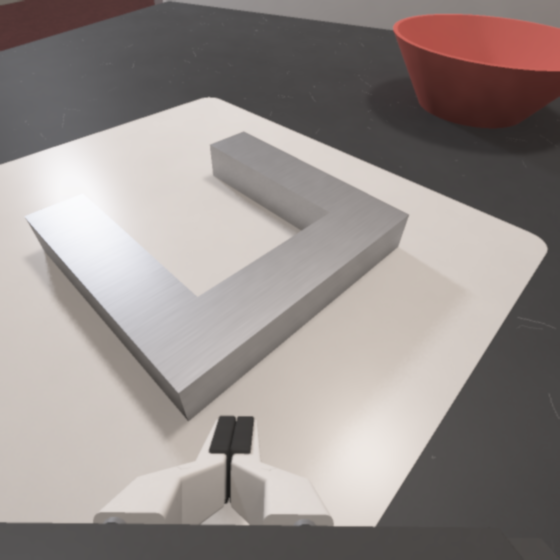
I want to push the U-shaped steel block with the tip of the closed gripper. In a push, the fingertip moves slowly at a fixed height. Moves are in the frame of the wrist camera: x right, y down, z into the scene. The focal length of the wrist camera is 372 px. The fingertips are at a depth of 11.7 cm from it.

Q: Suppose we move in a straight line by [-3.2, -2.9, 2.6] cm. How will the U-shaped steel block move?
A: It slides, and turns clockwise by about 15° (seen from above).

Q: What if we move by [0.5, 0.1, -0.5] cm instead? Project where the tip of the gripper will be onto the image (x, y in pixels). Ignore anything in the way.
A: [252, 448]

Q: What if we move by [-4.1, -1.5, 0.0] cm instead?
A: [107, 392]

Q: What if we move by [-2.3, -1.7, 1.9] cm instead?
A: [179, 371]
